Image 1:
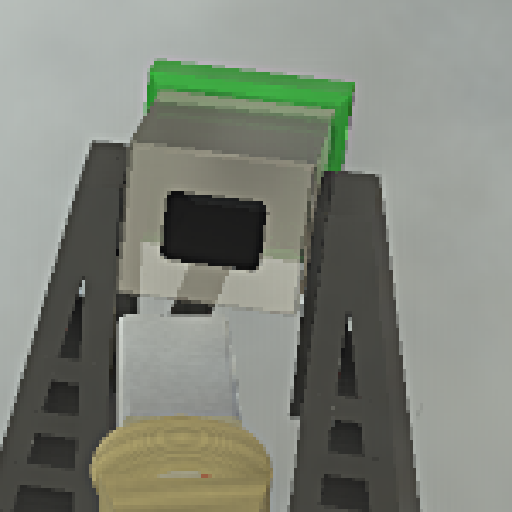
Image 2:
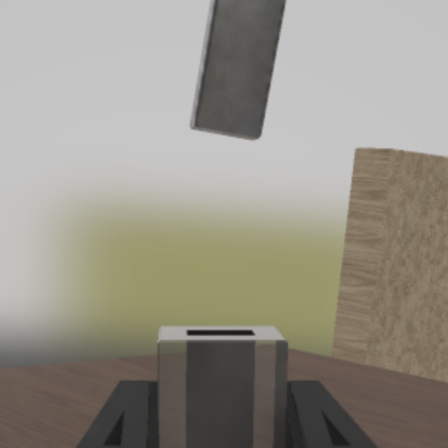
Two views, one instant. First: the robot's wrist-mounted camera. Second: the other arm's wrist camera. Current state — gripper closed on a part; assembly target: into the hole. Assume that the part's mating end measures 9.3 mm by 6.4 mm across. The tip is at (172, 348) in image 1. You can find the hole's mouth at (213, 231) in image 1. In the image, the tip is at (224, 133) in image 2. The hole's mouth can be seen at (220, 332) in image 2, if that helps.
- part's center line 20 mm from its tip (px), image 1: (179, 442)
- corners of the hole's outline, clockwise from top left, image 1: (166, 189), (268, 202), (259, 272), (159, 259)
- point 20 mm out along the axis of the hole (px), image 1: (185, 298)
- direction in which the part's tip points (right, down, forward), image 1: [0.04, -0.52, 0.85]
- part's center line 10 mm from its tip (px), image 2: (238, 55)
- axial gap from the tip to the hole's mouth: 27 mm
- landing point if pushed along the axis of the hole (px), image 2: (221, 334)
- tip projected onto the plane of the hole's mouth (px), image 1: (212, 251)
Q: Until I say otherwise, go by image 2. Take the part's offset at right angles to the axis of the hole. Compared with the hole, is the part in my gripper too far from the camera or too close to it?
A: It's too close to the camera.
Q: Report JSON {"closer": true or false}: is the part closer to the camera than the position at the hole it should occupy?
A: {"closer": true}
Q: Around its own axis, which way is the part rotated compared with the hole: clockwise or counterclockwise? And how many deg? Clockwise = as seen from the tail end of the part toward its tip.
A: counterclockwise, 4 deg
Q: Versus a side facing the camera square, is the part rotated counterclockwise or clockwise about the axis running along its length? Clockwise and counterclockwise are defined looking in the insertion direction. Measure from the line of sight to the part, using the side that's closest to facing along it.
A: counterclockwise
